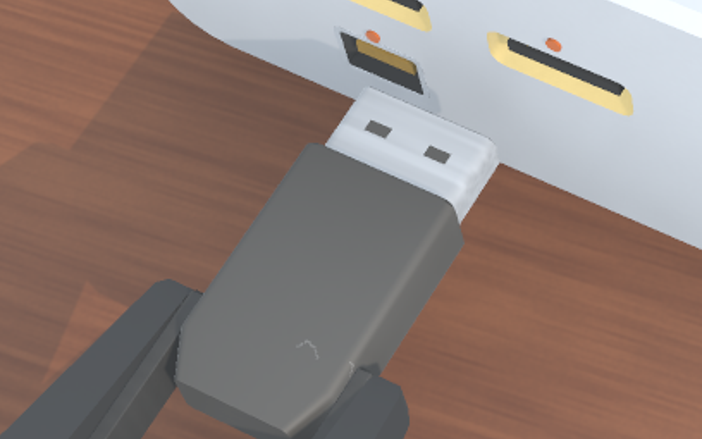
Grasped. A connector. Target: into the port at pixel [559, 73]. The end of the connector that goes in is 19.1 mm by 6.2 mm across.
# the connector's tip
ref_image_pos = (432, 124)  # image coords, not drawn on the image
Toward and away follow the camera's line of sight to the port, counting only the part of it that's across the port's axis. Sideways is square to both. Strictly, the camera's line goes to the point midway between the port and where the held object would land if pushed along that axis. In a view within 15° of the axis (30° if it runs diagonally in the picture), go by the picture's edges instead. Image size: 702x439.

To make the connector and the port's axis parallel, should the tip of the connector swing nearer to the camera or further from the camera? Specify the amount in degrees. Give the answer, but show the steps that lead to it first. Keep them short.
Tip at (432, 124)
30 mm back along its center line: (303, 317)
If it were straight, that would be at (303, 317)
The difference has a component of 0.0 px further from the camera
At about 2.65 px/mm, that's 0.0 / 2.65 = 0.0 mm
Its back end leans asin(0.0 / 30) = 0° that way
=> 0°

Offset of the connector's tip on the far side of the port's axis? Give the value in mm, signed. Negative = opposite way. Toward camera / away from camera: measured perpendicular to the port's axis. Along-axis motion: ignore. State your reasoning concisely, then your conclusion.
Tip at (432, 124), port at (559, 73)
Gap along the axis ≈ 7.8 mm
Pushed straight in, it lands at (464, 76)
Its miss has a component of 55.0 px further from the camera
Scale that way ≈ 3.57 px/mm
Offset = 55.0 / 3.57 = 15.4 mm
=> 15.4
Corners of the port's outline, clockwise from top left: (484, 27), (630, 88), (634, 120), (491, 60)
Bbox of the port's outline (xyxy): [484, 27, 634, 120]
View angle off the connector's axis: 66°
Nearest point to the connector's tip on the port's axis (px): (527, 123)
